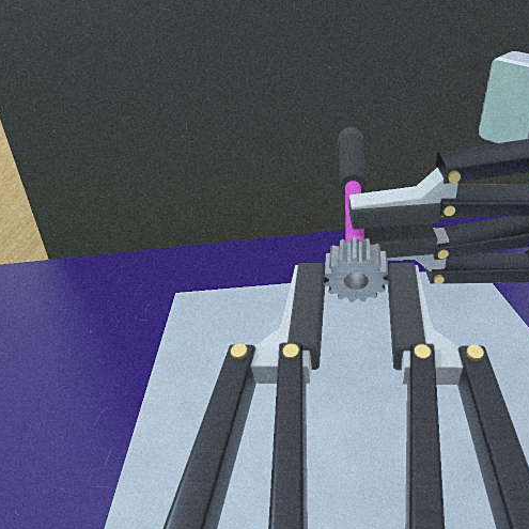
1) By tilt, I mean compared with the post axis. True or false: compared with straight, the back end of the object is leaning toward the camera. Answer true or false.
false
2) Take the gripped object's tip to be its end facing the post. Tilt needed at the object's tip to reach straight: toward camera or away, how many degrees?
Away, 4°
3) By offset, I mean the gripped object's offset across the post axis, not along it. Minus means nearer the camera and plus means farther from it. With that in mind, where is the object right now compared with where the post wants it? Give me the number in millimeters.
-2.5 mm
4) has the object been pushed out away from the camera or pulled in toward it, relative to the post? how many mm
pulled in toward the camera, 2.5 mm
